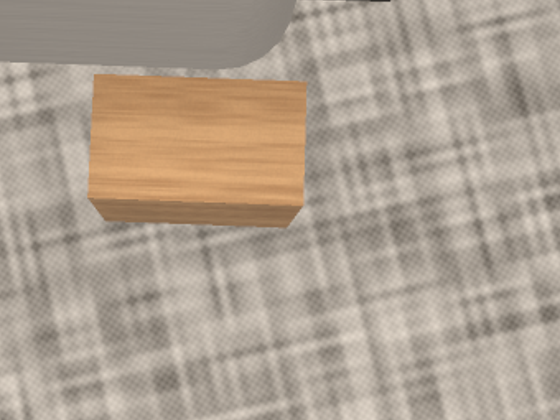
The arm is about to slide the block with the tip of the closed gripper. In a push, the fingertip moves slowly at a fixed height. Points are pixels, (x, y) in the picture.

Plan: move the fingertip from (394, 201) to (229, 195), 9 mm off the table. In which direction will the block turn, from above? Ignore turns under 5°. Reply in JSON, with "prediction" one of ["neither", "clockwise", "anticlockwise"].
{"prediction": "clockwise"}
